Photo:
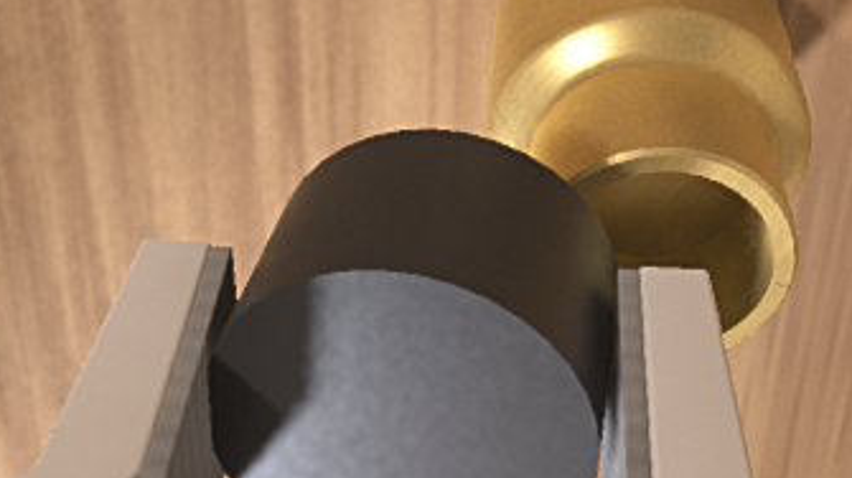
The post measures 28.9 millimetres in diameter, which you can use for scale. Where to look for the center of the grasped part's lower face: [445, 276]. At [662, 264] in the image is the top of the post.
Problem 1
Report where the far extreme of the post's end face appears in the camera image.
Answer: [659, 363]

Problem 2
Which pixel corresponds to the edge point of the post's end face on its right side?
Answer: [793, 262]

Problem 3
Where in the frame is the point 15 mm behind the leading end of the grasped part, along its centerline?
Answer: [415, 378]

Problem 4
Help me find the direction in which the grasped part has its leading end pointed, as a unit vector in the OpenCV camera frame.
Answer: [0.14, -0.47, 0.87]

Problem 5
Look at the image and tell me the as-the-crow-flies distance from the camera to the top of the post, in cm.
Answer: 15.2 cm

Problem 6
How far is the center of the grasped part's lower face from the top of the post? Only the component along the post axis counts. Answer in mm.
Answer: 9.3 mm

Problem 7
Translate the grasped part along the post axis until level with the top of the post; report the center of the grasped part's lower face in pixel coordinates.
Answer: [451, 220]

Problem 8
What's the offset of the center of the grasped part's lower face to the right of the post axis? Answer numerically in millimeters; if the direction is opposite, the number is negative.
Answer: -22.0

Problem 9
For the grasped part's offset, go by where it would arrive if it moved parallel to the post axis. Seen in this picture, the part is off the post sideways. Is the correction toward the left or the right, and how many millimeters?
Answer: Toward the right, 22.0 mm

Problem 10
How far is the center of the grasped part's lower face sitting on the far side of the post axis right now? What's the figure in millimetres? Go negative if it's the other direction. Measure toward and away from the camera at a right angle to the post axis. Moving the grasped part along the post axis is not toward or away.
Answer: -6.0

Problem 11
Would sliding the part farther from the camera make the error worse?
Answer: No

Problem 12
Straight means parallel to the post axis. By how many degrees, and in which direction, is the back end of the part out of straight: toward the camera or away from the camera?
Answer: 2°, toward the camera

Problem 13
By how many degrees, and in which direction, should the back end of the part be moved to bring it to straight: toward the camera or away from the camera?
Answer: 2°, away from the camera

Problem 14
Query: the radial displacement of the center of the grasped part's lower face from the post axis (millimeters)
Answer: 22.8
